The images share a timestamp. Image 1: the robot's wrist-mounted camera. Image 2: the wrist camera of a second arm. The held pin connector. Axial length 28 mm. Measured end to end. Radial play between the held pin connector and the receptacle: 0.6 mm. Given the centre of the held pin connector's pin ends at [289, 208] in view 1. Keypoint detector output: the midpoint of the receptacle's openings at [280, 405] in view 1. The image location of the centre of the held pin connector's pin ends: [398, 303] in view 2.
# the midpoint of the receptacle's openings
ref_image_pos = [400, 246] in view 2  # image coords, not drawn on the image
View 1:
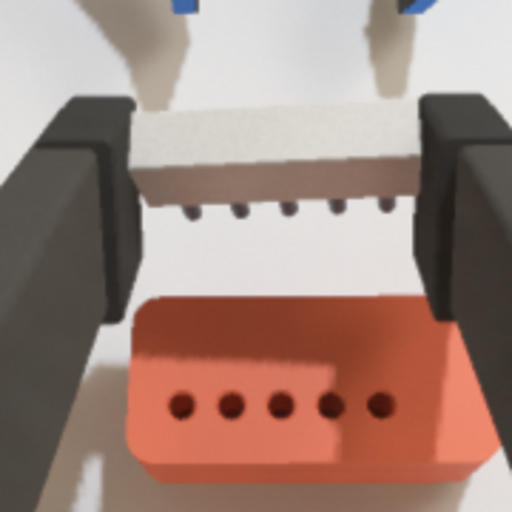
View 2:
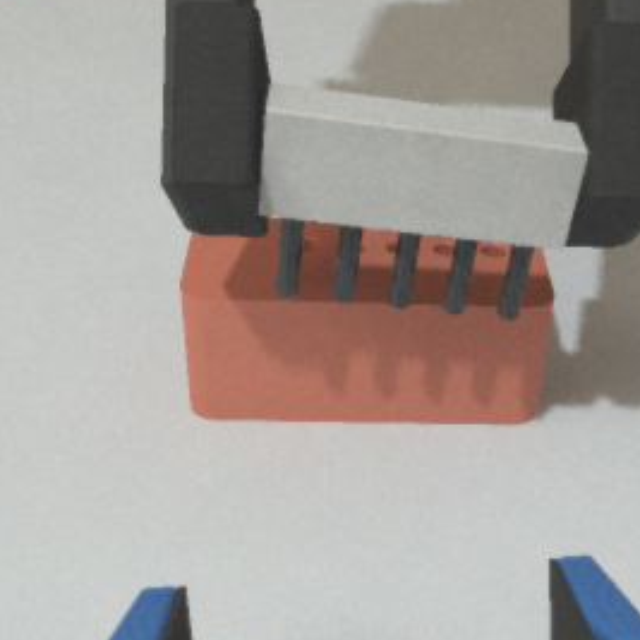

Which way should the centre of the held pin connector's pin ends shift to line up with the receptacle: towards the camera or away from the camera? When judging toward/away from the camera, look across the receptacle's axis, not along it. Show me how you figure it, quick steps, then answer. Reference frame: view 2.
Leading end at [398, 303], receptacle at [400, 246]
Gap along the axis ≈ 7.9 mm
Pushed straight in, it lands at [396, 348]
Its miss has a component of 101.7 px towards the camera
Scale that way ≈ 3.28 px/mm
Offset = 101.7 / 3.28 = 31.0 mm
So: Away

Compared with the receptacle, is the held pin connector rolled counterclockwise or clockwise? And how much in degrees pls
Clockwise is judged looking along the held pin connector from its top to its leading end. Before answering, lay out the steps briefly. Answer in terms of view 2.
Across its leading end, its midline runs from [276, 290] to [517, 315]
Matched to the receptacle, that would run from [276, 290] to [517, 315]
So it's rolled about 0°
So: 0°
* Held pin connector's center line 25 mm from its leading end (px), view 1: [274, 143]
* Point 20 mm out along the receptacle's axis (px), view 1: [281, 377]
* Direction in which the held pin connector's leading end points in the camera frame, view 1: [0.10, 0.38, 0.92]
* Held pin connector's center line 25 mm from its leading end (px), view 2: [425, 139]
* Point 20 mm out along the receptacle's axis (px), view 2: [405, 135]
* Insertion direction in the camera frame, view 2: [-0.07, 0.79, 0.62]
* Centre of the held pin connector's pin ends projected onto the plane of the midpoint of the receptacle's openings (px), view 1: [288, 225]

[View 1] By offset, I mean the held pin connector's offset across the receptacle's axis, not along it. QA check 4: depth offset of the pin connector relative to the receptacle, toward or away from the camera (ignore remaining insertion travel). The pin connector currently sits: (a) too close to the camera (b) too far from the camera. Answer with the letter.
b

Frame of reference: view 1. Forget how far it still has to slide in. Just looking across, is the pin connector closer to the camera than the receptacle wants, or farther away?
farther away
